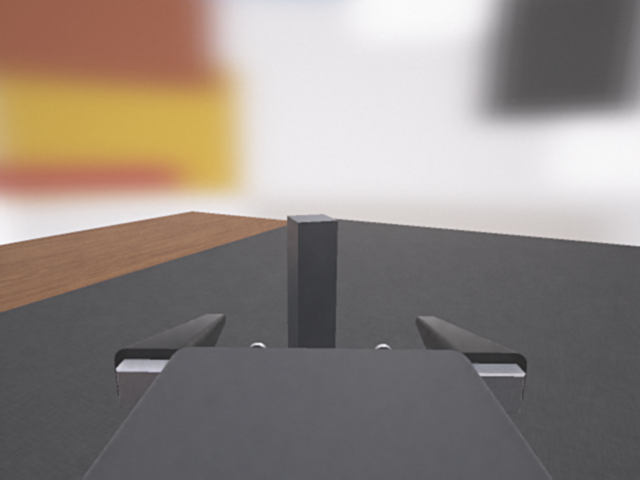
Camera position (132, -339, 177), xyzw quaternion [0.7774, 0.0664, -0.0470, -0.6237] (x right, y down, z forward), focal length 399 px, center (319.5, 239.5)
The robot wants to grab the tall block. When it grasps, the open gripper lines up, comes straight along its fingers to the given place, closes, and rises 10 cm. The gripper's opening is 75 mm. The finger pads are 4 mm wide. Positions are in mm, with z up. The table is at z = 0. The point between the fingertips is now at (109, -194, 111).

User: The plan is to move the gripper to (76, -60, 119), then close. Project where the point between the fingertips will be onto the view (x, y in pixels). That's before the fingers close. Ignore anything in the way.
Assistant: (305, 232)

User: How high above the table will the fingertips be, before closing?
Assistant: 119 mm

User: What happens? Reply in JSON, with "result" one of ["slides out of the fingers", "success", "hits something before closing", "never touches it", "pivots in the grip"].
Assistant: {"result": "success"}

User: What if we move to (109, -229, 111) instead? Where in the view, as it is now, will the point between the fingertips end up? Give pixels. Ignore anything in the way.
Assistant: (302, 366)

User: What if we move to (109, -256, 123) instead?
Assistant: (279, 378)

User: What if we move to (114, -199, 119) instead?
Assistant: (331, 307)

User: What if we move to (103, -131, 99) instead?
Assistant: (329, 295)

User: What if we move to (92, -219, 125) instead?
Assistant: (258, 309)

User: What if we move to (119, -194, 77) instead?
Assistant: (346, 399)

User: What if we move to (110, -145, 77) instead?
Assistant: (336, 342)

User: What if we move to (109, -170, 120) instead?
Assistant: (329, 280)
